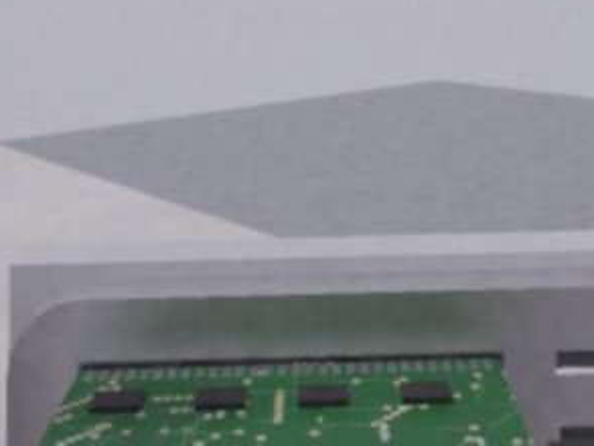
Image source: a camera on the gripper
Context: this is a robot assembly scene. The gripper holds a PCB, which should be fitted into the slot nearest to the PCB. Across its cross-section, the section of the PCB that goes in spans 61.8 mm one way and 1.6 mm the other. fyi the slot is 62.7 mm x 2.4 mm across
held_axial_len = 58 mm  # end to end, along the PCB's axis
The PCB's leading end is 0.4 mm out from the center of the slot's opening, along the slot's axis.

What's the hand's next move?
It's lined up and straight, so guide it straight in.

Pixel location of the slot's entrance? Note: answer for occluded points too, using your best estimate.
x=291, y=368

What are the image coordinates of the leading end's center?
x=288, y=369

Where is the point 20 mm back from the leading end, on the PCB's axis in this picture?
x=284, y=432

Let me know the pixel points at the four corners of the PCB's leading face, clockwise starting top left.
x=86, y=369, x=489, y=358, x=490, y=369, x=86, y=381

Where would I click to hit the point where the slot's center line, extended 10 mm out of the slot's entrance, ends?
x=288, y=397

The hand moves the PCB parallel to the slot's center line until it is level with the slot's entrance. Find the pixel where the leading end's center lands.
x=289, y=368

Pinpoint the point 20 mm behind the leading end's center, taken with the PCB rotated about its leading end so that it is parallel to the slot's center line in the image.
x=283, y=431

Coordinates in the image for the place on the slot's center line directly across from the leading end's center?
x=291, y=369
